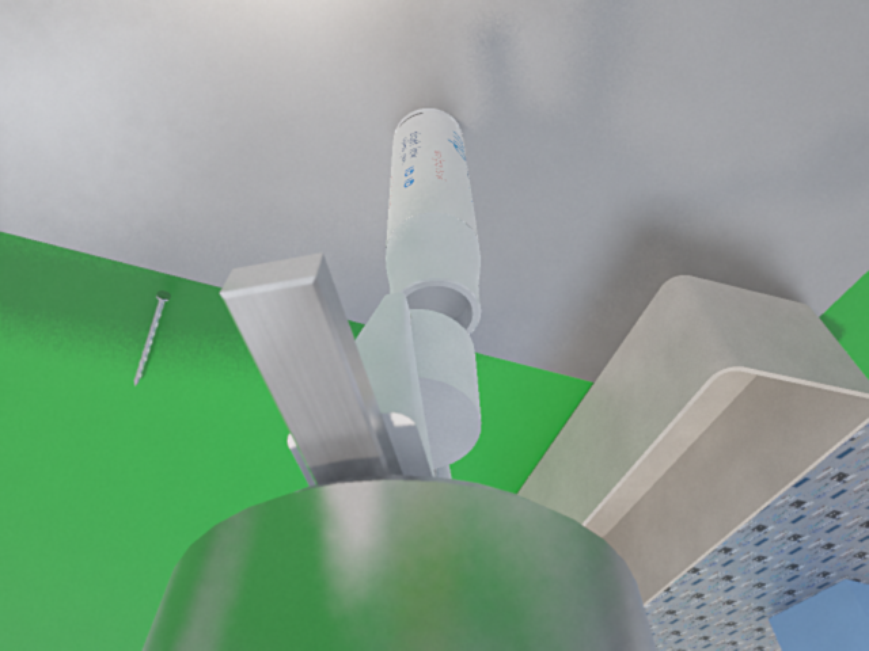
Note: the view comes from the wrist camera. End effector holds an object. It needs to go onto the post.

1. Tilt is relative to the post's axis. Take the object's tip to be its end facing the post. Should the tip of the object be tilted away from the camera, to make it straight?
No

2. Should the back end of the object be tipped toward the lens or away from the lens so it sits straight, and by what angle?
Away from the lens, 5°

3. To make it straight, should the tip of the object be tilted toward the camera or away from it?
The tip should be tilted 5° toward the camera.

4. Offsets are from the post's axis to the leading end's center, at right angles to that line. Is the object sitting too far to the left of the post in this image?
Yes

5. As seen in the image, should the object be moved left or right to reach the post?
Right

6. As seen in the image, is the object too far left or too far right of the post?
Too far left
